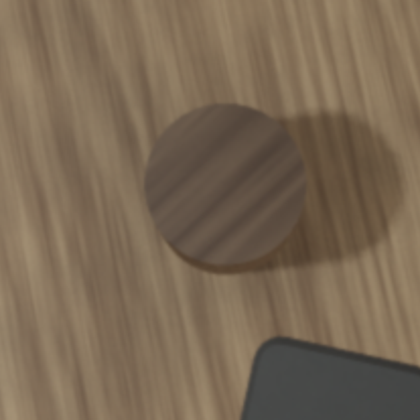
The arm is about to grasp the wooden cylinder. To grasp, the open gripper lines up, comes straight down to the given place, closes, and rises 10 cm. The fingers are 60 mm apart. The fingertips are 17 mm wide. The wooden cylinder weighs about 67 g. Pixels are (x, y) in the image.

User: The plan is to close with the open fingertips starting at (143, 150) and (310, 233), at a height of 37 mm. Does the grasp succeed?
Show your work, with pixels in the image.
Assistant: Way in: clear.
The fingers overlap it by 20 mm from their tips.
Width at the pads: 49 mm
Once gripped, the pads press on it head-on.
Weight: about 67 g
Center of mass: (225, 193), 1 mm horizontally from the middle of where it's gripped
The pads can hold that.
Answer: Yes
